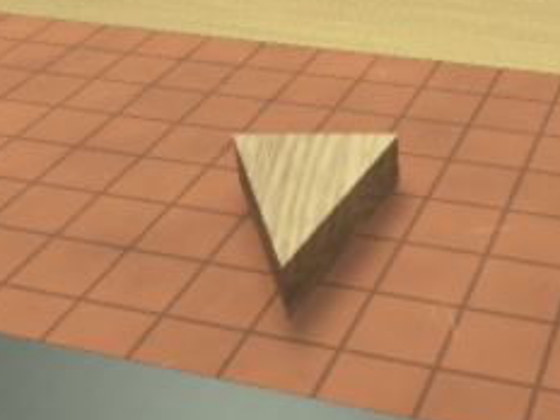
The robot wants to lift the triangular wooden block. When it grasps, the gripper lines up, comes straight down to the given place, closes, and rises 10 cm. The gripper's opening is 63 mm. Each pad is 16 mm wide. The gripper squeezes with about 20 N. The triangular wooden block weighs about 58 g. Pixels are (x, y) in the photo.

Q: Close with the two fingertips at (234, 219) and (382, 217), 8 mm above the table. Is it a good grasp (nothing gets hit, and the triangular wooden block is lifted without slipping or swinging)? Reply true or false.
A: true
